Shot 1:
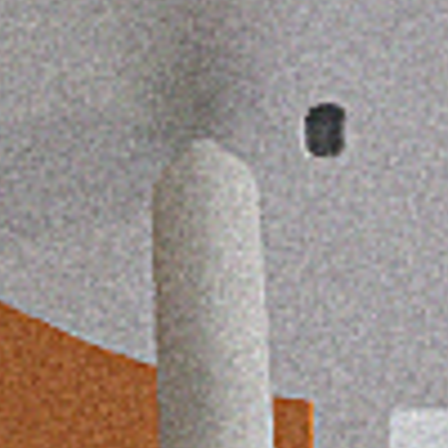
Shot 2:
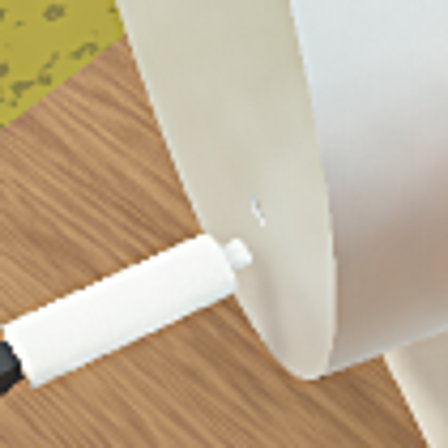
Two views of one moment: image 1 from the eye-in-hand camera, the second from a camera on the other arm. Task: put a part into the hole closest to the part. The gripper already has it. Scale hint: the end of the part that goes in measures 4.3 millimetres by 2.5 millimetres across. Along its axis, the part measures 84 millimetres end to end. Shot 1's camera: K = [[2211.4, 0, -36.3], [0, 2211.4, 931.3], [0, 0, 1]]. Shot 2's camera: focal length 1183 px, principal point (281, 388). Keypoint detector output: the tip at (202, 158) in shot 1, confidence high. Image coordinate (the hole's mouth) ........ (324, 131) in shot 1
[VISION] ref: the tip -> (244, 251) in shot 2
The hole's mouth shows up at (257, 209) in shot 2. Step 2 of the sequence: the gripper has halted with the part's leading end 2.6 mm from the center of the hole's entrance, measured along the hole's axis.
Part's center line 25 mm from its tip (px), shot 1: (214, 399)
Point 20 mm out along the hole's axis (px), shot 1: (329, 292)
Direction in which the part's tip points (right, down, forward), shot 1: [0.01, -0.90, 0.44]
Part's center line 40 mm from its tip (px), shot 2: (21, 356)
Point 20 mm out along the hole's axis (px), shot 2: (136, 250)
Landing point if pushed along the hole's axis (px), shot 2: (259, 246)
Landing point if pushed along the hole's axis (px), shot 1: (202, 138)
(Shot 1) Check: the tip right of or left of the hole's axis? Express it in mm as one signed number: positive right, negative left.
-10.0
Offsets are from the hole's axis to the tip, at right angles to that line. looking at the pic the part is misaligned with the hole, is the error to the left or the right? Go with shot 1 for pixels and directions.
to the left
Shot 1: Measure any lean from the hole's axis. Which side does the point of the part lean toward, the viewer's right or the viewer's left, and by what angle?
The viewer's left, 3°
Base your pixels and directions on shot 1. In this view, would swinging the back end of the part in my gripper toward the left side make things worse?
No
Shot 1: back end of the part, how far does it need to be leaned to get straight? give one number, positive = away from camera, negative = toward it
-9°
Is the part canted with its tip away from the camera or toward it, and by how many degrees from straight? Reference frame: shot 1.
Tip toward the camera, 9°
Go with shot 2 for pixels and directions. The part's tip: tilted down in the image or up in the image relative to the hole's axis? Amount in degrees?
Up, 6 degrees
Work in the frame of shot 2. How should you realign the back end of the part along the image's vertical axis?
Tilt it up
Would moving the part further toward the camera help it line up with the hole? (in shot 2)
Yes
